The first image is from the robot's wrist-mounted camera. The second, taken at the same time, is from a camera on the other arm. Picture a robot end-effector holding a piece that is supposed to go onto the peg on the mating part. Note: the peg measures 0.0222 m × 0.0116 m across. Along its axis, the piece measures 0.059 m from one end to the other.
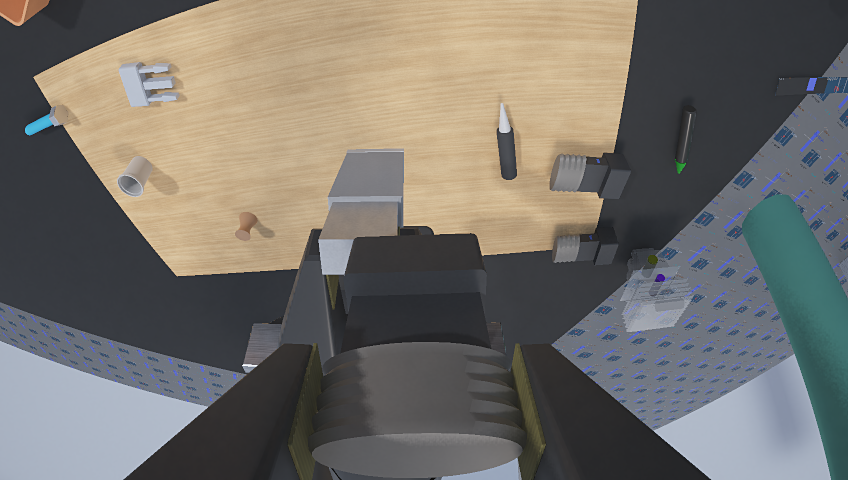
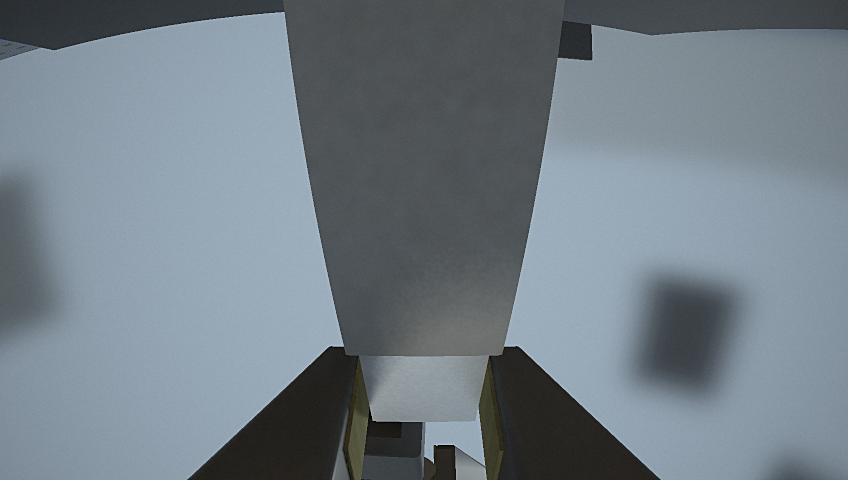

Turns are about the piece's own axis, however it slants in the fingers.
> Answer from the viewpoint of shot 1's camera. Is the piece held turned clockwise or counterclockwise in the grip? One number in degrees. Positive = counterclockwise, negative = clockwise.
2
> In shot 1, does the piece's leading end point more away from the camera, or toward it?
away
